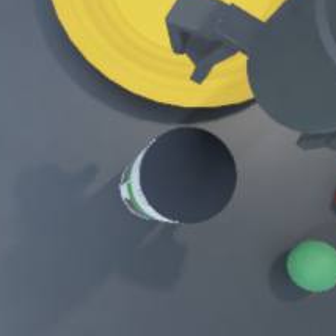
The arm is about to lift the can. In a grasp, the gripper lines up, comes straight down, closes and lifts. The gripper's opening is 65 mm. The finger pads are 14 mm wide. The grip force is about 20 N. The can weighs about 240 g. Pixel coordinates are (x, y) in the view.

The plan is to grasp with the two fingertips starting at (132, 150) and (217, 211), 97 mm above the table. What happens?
It's held firmly, and lifts cleanly.
